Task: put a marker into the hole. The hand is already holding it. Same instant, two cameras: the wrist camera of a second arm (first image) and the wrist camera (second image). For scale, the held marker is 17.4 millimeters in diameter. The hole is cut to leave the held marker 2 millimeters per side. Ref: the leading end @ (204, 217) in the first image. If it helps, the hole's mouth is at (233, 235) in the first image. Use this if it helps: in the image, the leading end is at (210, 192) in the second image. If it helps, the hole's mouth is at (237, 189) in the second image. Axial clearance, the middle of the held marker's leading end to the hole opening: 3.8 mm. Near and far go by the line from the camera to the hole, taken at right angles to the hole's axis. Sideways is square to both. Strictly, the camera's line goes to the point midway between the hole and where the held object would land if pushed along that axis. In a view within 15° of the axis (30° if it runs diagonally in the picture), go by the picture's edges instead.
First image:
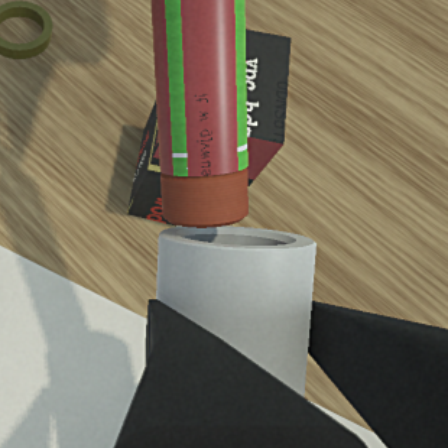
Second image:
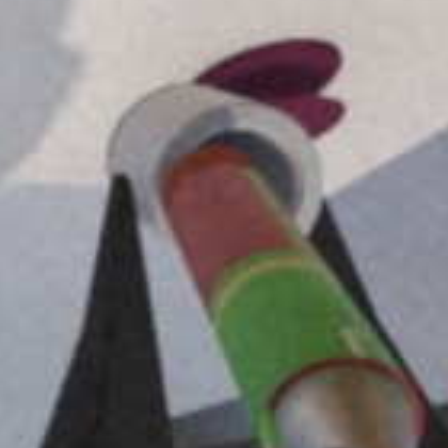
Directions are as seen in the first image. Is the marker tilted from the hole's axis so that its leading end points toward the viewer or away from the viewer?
away
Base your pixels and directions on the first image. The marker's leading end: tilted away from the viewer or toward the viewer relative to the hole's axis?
away
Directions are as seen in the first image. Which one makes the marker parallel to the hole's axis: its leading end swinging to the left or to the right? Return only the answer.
left
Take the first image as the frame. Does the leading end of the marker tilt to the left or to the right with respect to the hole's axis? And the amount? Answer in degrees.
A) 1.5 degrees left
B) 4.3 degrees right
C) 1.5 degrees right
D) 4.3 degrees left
B
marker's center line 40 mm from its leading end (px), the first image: (197, 26)
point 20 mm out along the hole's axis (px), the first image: (238, 142)
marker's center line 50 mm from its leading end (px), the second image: (272, 304)
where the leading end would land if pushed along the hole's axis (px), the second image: (204, 188)
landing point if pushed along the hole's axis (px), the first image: (203, 234)
